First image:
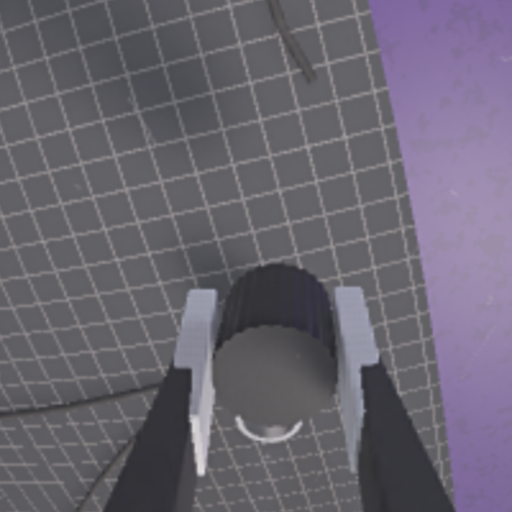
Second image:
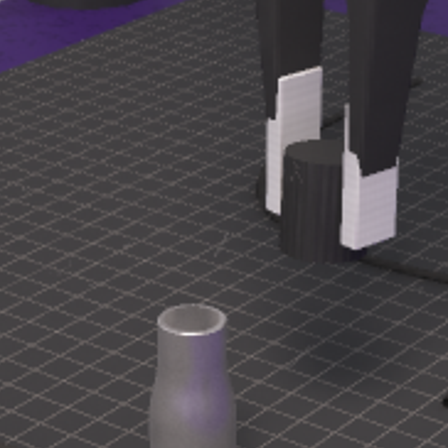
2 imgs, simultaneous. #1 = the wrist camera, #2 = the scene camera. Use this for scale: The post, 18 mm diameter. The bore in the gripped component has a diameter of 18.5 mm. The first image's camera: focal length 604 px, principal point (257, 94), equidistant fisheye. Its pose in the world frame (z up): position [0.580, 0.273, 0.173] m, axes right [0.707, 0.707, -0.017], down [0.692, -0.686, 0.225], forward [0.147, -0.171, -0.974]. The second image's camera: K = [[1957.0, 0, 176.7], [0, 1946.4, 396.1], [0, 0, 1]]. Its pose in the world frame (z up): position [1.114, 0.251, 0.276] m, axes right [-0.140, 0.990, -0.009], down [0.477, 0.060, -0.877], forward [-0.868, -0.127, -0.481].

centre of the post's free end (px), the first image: (269, 420)
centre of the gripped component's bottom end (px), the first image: (278, 310)
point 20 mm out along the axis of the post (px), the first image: (269, 473)
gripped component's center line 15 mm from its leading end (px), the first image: (276, 345)
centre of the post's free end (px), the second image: (192, 318)
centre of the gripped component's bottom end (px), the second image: (322, 248)
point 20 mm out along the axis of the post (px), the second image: (191, 248)
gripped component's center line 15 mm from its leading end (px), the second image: (326, 195)
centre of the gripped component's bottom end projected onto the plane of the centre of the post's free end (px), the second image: (322, 277)
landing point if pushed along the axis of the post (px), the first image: (278, 290)
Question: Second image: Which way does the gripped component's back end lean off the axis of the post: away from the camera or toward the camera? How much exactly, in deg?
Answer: 5° away
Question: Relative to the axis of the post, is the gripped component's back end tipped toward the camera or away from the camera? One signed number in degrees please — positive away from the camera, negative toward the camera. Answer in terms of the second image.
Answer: +5
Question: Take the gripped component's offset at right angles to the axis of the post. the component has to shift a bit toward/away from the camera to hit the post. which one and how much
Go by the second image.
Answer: toward, 25.8 mm
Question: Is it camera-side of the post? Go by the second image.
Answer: No.
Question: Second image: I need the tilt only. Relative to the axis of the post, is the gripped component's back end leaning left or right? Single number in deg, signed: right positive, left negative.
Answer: +2
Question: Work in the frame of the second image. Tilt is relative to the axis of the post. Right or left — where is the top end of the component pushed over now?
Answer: It is pushed over to the right.
